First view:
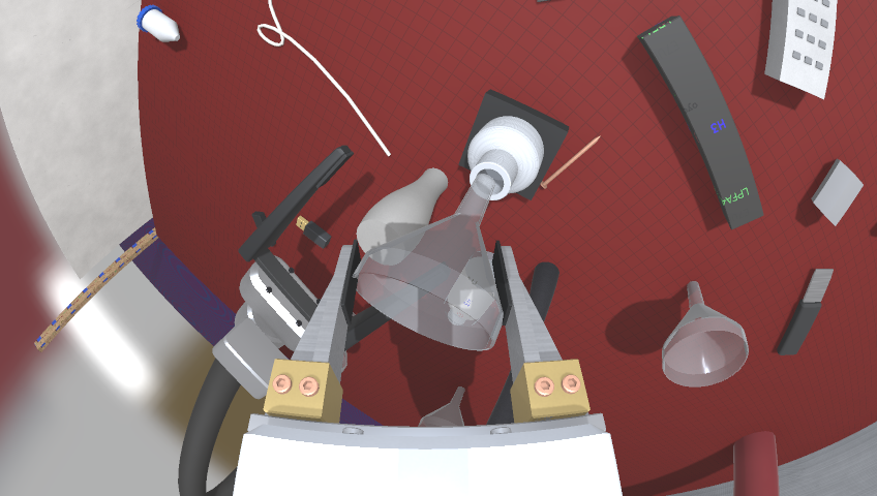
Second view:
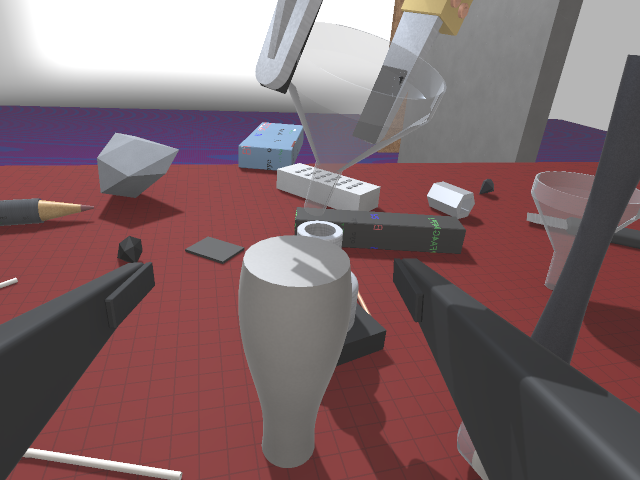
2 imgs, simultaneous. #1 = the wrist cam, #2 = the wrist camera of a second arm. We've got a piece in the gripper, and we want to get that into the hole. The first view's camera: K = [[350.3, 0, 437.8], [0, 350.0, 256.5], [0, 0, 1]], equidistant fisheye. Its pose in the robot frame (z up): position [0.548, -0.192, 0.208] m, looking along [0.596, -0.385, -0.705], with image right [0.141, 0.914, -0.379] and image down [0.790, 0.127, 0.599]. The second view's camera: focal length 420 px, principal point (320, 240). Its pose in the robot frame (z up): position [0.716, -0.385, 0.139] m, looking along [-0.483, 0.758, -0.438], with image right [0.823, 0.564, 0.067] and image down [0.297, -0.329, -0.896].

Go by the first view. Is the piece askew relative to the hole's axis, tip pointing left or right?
Right
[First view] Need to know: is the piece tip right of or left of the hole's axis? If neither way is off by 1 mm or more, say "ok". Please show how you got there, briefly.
Tip at (485, 181), hole at (489, 182)
Gap along the axis ≈ 8.6 mm
Pushed straight in, it lands at (490, 173)
Its miss has a component of 0.1 px right
Scale that way ≈ 2.02 px/mm
Offset = 0.1 / 2.02 = 0.0 mm
Answer: ok
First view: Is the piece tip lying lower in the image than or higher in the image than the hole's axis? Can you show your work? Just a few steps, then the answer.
Tip at (485, 181), hole at (489, 182)
Gap along the axis ≈ 8.6 mm
Pushed straight in, it lands at (490, 173)
Its miss has a component of 8.6 px up in the image
Scale that way ≈ 1.82 px/mm
Offset = 8.6 / 1.82 = 4.7 mm
Answer: Higher
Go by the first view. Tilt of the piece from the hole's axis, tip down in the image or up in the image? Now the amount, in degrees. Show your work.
Tip at (485, 181)
50 mm back along its center line: (442, 271)
If it were straight, that would be at (446, 242)
The difference has a component of 35.6 px down in the image
At about 2.05 px/mm, that's 35.6 / 2.05 = 17.4 mm
Its back end leans asin(17.4 / 50) = 20° that way, so its tip points up in the image
Answer: Up, 20°
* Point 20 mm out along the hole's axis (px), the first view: (477, 201)
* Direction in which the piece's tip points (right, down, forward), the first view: [0.41, -0.81, 0.42]
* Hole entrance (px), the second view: (320, 229)
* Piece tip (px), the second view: (314, 209)
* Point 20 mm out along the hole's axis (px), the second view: (323, 188)
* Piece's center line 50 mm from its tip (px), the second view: (349, 109)
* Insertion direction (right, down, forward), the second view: [-0.07, 0.90, 0.44]
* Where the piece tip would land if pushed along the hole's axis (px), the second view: (313, 226)
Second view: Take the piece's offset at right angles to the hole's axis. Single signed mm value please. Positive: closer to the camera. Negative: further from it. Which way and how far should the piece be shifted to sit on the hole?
3.2
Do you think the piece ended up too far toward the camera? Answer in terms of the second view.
No
